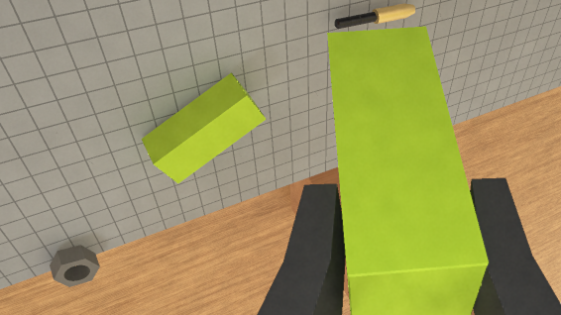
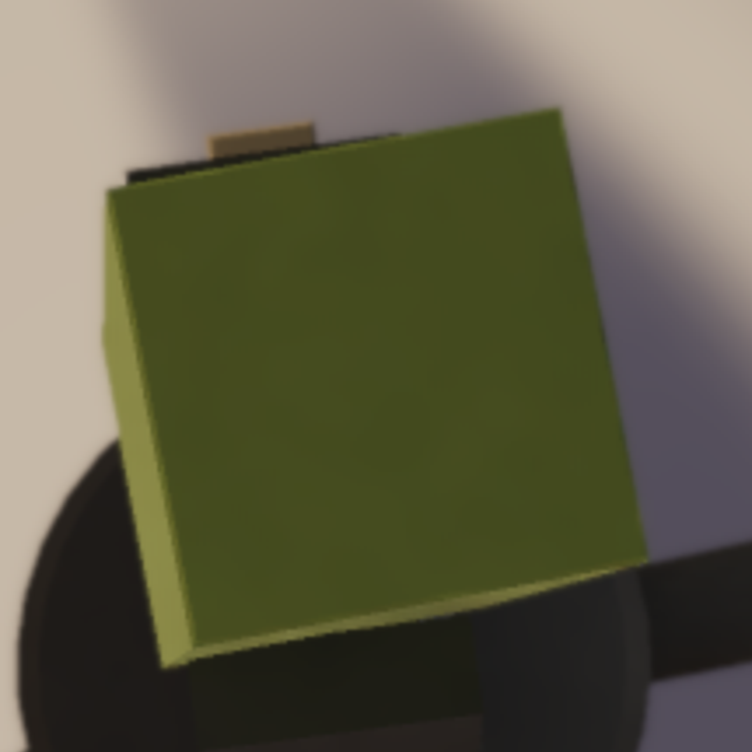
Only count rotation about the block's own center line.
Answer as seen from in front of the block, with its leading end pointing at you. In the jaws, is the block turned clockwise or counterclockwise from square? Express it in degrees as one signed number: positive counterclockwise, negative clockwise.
4
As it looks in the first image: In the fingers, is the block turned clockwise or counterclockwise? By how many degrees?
4 deg clockwise
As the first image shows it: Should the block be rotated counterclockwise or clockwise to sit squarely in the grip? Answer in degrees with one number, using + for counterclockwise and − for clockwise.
4
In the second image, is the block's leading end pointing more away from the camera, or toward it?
toward
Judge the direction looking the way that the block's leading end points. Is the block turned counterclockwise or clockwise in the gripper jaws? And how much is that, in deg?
4 deg clockwise
